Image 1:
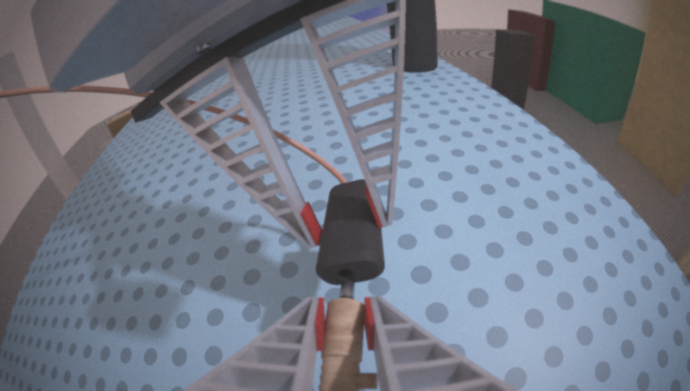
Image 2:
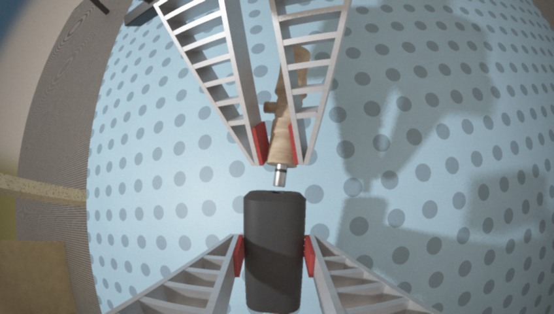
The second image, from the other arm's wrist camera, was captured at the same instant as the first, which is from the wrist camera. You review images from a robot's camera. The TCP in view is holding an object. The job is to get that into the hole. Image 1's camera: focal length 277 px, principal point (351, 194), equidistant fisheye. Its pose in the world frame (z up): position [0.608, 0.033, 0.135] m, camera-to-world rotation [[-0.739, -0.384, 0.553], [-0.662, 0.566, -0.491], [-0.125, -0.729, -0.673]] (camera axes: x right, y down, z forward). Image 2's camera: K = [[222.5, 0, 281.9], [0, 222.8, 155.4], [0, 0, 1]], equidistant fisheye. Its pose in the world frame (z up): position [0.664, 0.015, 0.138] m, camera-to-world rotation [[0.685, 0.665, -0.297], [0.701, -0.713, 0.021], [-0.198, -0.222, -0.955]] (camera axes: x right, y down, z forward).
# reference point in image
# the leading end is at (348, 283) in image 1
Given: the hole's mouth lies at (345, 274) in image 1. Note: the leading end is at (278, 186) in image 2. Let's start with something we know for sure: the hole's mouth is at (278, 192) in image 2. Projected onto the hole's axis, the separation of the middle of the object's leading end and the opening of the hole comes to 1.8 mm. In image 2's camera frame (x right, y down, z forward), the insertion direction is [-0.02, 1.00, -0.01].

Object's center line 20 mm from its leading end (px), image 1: (342, 342)
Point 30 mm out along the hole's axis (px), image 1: (340, 359)
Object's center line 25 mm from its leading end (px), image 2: (286, 123)
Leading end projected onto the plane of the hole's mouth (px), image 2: (278, 191)
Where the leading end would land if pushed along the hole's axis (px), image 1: (348, 279)
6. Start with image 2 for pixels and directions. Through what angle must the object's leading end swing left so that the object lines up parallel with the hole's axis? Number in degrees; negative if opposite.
-6
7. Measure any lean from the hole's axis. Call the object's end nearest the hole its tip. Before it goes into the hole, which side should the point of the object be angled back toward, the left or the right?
It should be angled back toward the right.
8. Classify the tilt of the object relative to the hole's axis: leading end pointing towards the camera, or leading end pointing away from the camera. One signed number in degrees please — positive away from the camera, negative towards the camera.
-10
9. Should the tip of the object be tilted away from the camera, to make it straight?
Yes
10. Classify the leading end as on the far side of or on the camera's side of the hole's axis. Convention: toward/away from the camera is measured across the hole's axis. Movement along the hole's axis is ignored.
Far side
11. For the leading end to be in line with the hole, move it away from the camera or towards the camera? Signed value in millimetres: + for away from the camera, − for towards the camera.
-2.5
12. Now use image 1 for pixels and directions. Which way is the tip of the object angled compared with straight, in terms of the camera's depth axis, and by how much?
Toward the camera, 11°
